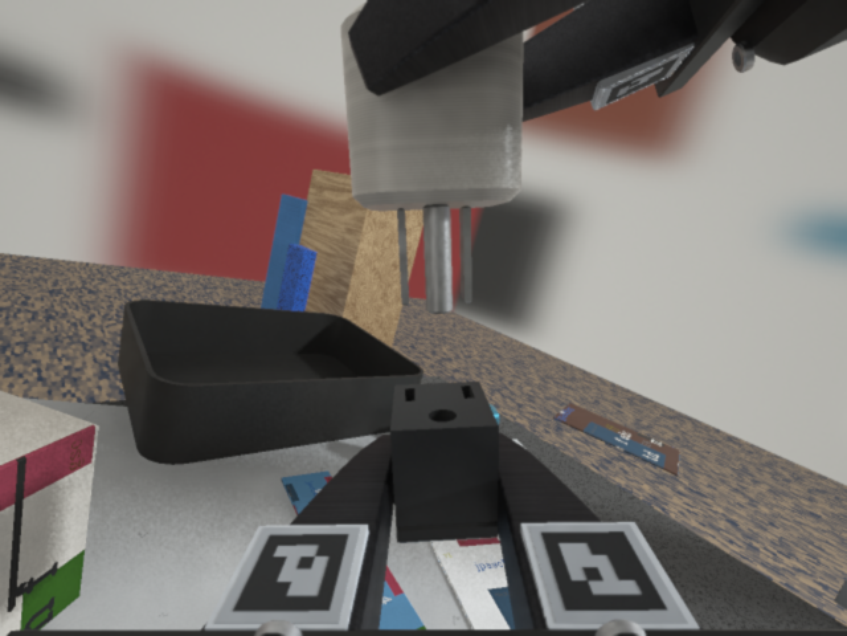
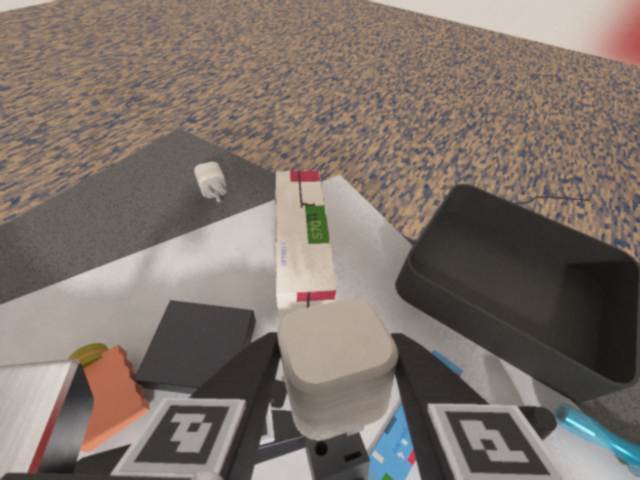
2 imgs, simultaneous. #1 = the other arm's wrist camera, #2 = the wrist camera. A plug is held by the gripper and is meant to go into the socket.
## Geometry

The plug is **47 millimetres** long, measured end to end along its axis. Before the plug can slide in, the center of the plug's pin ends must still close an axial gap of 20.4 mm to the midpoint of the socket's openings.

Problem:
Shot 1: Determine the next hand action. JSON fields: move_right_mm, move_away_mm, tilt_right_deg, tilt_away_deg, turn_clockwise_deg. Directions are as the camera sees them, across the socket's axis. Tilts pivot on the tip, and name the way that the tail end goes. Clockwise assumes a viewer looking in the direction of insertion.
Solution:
{"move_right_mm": 0.0, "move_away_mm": -0.1, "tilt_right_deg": 0, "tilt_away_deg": 0, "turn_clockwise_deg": 0}
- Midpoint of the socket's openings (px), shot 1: [440, 402]
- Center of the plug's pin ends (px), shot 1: [437, 306]
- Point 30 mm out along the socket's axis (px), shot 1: [435, 256]
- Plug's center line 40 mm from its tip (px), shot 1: [430, 82]
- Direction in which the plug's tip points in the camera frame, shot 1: [0.04, 0.98, 0.21]
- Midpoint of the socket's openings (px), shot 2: [335, 443]
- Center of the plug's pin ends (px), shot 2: [335, 418]
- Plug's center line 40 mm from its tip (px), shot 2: [335, 350]
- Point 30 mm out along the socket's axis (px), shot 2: [334, 404]
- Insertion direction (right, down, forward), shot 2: [0.03, 0.82, 0.57]
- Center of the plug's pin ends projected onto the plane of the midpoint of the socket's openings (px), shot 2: [335, 443]
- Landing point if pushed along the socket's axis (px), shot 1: [440, 402]
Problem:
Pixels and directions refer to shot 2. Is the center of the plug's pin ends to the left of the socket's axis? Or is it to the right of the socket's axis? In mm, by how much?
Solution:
Right, 0.1 mm
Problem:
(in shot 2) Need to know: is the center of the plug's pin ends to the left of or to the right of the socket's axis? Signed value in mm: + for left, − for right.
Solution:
-0.1
